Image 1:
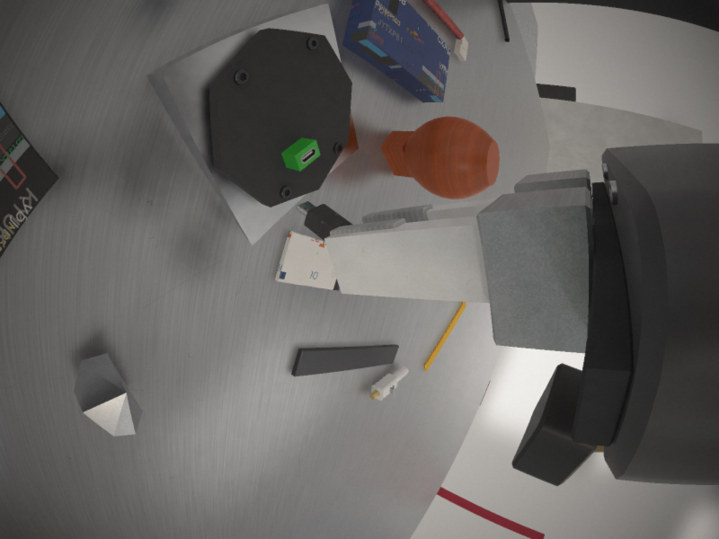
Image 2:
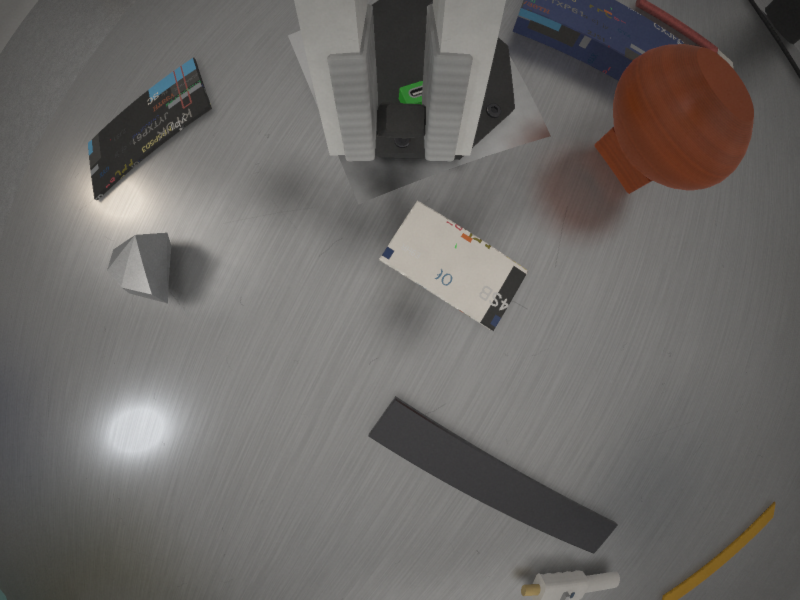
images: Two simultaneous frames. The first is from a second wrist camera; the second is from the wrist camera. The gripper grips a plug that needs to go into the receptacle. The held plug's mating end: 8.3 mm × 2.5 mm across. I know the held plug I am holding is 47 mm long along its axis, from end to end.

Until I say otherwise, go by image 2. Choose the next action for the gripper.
Tilt the plug's back end 6° left and 18° to the far side, pivoting on its leading end. Twist it 23° counterclockwise, as seen from its back end. Shift the plug 8.9 mm right and 20.1 mm to the far side. Then slide it straight in.
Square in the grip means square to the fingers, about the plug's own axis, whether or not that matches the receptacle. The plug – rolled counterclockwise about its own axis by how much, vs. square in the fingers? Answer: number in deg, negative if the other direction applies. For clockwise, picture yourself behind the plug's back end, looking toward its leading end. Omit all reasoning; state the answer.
-2
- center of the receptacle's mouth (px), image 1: (308, 155)
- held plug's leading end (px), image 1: (302, 205)
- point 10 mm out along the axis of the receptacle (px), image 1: (325, 159)
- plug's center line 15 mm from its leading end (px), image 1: (327, 224)
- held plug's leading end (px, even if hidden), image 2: (389, 126)
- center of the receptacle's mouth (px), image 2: (421, 90)
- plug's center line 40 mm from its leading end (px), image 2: (402, 120)
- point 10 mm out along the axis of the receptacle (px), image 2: (424, 78)
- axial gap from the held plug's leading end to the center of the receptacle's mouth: 7.7 mm
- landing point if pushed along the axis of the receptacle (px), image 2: (389, 134)
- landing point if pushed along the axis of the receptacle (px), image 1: (289, 200)
